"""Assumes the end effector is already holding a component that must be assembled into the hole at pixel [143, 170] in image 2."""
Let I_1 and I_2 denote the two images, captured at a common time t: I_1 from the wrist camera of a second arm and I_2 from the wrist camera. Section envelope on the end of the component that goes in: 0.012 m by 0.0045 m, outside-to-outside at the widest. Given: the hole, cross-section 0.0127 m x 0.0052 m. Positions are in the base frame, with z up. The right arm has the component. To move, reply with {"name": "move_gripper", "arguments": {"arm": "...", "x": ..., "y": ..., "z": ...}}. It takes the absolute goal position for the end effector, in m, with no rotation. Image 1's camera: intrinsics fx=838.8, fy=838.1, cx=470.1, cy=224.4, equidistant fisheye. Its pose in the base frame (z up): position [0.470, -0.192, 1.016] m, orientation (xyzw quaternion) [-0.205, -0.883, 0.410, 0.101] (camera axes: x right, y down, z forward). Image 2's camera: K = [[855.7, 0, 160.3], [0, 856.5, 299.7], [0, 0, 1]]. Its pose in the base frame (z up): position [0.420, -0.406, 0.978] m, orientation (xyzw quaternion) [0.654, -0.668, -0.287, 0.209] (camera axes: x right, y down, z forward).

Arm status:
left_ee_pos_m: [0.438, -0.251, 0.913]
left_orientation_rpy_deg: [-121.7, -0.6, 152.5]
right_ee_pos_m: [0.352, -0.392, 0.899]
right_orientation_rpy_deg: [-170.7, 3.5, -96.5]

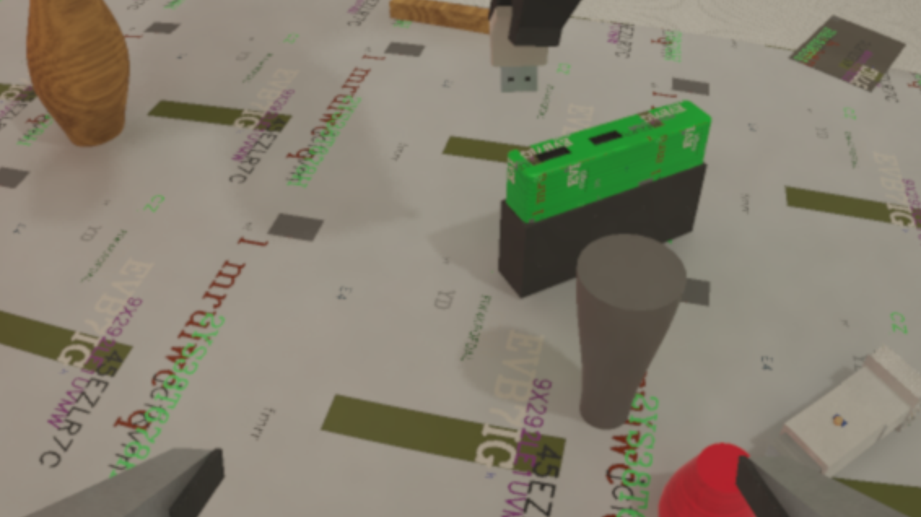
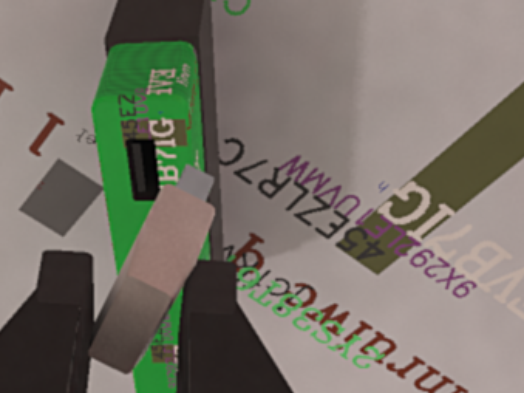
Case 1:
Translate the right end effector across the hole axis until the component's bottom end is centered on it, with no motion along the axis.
{"name": "move_gripper", "arguments": {"arm": "right", "x": 0.343, "y": -0.383, "z": 0.899}}
